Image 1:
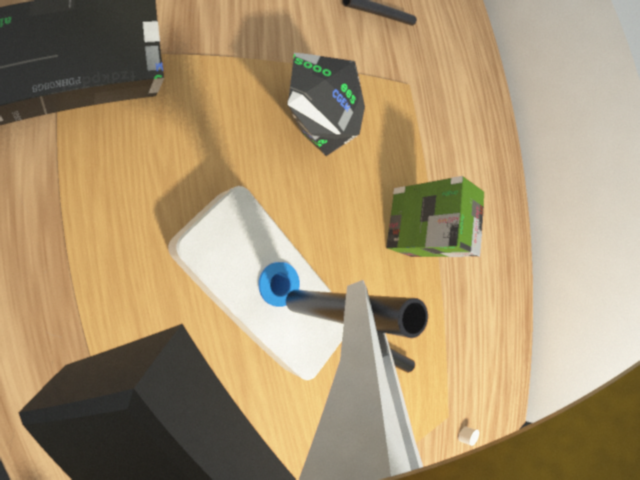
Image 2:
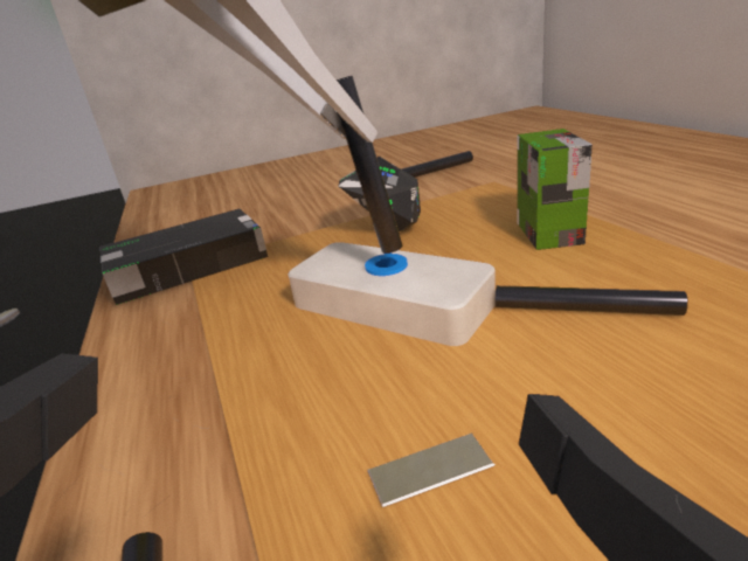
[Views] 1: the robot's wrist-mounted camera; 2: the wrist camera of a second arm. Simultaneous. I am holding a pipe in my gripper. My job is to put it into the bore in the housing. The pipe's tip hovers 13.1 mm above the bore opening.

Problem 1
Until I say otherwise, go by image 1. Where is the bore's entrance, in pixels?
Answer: (280, 284)

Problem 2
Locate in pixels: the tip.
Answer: (296, 301)

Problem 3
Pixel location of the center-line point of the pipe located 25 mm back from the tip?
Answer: (314, 303)

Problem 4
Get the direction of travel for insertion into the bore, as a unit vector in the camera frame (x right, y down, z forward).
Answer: [-0.58, 0.04, 0.82]

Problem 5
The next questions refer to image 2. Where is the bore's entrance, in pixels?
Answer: (386, 262)

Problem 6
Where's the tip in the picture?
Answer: (392, 248)

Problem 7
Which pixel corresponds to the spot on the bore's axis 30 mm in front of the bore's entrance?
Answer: (380, 219)

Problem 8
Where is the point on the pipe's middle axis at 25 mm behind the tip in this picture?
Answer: (381, 212)

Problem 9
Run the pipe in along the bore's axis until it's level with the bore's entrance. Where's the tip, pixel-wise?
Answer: (394, 266)

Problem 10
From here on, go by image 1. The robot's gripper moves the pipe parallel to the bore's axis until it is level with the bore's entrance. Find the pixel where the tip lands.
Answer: (285, 298)

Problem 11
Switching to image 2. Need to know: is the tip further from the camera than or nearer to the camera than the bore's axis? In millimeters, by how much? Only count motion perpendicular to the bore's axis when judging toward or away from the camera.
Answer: 8.2 mm nearer

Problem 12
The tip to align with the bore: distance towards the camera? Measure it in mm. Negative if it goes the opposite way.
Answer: -8.2

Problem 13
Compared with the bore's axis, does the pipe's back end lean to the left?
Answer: yes

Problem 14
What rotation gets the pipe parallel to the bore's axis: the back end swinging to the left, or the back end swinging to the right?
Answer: right

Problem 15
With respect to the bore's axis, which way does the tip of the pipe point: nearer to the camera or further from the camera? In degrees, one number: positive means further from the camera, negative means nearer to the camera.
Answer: -1

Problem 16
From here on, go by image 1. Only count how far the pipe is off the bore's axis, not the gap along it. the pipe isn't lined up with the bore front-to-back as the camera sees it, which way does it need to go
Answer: forward, toward the camera

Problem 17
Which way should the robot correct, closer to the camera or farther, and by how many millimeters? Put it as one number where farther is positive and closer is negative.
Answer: -5.2 mm
